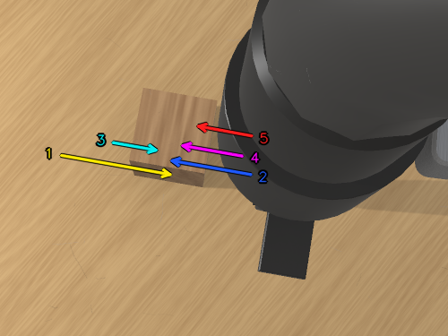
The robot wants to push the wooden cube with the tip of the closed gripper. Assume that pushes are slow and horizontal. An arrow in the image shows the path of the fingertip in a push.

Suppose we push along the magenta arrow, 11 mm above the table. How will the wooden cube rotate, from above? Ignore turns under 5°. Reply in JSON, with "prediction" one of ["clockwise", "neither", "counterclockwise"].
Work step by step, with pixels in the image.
The push goes from (242, 156) to (182, 145).
In the image, it goes mostly left.
The center of mass is at (174, 139). Projected to the push's height, it's at (174, 144).
The push's line passes through the center of mass.
Pushing left, through the center of mass, slides it with almost no turn.
Answer: {"prediction": "neither"}
